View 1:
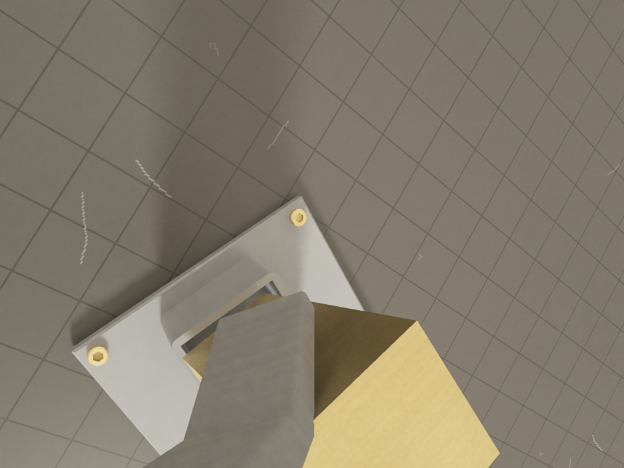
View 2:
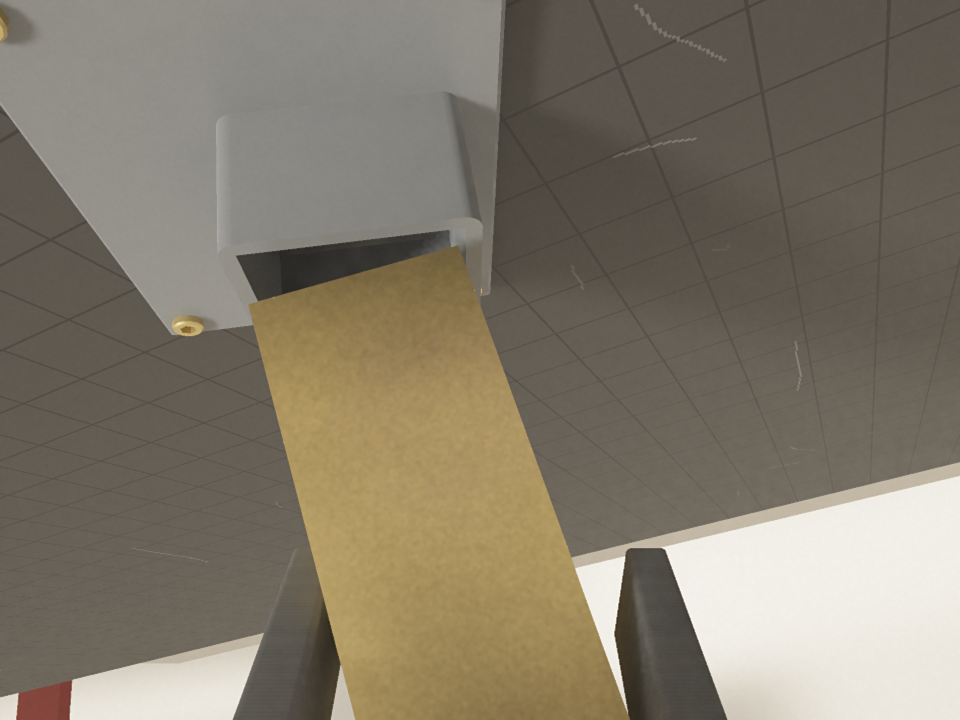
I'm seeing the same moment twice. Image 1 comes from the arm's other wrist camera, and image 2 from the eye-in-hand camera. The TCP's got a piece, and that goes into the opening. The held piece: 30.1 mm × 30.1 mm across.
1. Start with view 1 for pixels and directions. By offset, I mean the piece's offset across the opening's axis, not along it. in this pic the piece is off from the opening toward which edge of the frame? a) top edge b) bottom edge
b
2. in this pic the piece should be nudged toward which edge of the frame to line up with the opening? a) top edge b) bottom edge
a
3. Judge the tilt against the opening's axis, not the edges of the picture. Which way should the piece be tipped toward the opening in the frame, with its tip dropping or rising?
rising
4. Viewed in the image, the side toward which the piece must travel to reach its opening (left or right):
Right
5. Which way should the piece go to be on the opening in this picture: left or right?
right
